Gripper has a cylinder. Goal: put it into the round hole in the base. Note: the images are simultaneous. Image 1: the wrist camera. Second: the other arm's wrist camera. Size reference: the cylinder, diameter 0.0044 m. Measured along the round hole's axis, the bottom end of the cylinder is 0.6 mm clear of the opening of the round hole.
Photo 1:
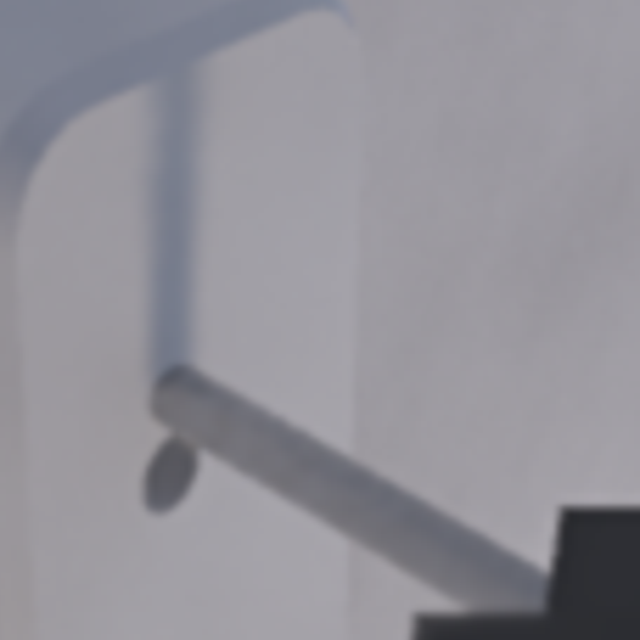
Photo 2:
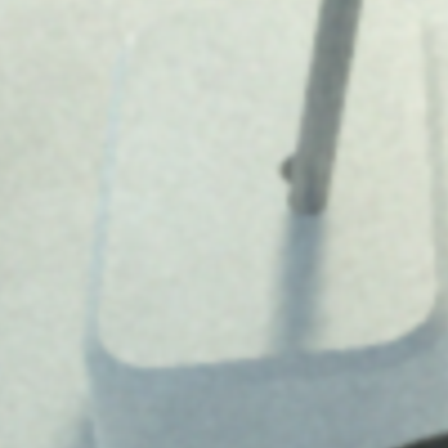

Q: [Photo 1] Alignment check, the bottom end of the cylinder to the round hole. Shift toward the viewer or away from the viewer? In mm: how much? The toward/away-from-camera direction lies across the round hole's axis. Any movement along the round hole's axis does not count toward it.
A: away, 4.2 mm
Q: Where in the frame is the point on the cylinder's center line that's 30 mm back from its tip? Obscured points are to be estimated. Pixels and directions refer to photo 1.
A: [497, 585]
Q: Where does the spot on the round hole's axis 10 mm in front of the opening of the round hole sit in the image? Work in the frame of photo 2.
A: [299, 96]
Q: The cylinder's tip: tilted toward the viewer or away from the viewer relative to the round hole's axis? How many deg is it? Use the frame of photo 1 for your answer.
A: away, 10 degrees
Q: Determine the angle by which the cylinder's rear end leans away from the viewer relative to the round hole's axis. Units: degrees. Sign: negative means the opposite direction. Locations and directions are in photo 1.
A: -10
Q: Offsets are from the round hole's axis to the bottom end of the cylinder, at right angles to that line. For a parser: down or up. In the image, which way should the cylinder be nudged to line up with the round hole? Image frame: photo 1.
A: down
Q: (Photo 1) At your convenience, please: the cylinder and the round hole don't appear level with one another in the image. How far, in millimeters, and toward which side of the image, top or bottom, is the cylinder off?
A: Toward the top, 5.0 mm
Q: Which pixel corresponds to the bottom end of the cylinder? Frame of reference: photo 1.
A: [175, 394]
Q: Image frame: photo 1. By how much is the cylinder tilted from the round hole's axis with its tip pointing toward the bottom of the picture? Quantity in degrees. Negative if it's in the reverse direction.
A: -6
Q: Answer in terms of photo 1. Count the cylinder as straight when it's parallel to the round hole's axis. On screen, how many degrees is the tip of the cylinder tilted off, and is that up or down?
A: 6°, up
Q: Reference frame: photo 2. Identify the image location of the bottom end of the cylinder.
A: [307, 202]
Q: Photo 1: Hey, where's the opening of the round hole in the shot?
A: [171, 473]
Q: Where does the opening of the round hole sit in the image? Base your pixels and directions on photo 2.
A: [306, 167]
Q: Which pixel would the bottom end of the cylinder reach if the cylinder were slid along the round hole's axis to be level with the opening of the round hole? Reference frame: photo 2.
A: [307, 206]
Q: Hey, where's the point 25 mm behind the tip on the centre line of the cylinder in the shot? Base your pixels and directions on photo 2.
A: [338, 19]
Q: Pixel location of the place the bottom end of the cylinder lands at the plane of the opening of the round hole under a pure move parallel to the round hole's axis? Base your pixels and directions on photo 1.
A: [168, 391]
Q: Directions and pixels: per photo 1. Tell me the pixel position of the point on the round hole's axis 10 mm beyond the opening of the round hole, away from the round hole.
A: [288, 523]
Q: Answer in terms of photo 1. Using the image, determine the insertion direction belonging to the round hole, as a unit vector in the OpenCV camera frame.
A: [-0.84, -0.33, 0.43]
